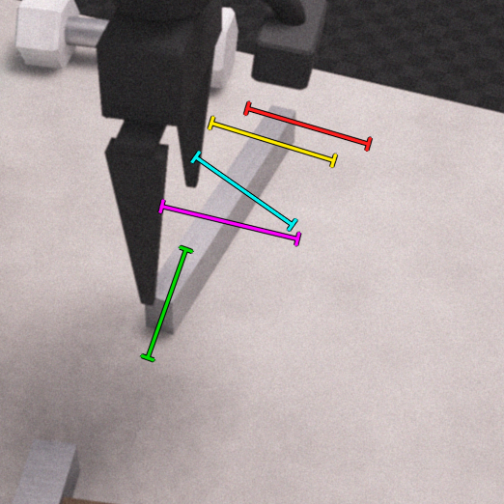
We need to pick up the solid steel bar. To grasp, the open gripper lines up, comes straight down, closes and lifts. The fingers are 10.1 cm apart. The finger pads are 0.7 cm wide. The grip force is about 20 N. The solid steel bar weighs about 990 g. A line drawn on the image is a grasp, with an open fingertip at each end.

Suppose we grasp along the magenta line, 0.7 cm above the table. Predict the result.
It's held firmly, and lifts cleanly.
